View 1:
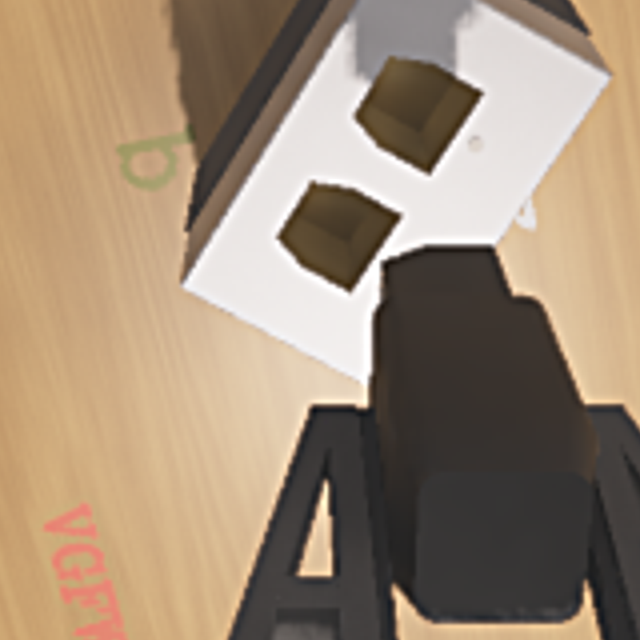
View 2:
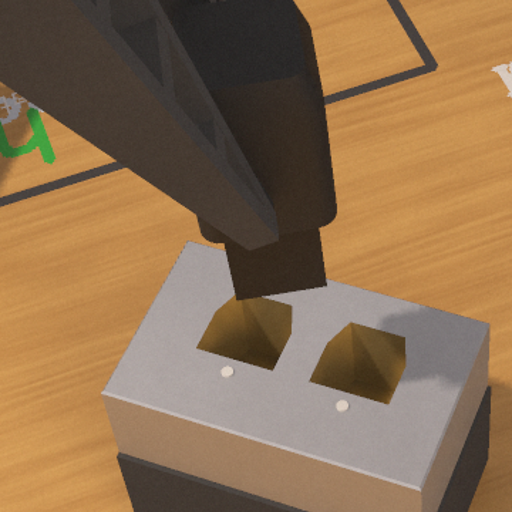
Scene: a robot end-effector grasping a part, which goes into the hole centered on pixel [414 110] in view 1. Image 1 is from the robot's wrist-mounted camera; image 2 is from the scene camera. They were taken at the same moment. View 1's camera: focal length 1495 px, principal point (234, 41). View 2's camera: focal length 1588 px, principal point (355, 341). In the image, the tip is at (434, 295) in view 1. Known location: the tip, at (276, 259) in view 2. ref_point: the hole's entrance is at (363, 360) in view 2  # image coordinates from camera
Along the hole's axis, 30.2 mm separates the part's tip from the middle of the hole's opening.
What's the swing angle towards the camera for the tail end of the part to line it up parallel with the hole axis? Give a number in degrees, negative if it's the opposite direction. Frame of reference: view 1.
2
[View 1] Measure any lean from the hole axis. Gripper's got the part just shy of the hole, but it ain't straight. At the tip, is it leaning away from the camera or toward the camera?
Toward
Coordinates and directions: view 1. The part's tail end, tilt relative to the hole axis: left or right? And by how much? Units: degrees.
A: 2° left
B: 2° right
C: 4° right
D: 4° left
B
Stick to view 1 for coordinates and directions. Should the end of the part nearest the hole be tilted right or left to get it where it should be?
right
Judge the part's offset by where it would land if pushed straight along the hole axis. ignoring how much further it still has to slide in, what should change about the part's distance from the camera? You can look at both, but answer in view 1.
make it closer
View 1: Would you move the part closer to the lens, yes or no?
Yes
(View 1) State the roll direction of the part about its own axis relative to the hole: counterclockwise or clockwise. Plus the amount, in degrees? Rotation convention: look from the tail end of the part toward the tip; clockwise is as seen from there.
30° counterclockwise
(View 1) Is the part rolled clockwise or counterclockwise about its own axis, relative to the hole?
counterclockwise
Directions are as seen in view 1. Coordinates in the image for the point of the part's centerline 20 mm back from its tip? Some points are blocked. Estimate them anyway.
(459, 387)
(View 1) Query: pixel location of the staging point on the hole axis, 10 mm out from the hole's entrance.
(419, 137)
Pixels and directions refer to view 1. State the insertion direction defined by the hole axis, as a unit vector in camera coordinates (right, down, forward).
[0.04, -0.29, 0.96]
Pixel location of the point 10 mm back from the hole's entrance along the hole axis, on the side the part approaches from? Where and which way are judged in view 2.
(360, 324)
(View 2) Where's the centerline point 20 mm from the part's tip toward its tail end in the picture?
(261, 174)
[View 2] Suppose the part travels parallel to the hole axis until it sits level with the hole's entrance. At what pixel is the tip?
(292, 374)
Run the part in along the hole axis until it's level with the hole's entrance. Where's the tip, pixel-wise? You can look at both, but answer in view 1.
(415, 194)
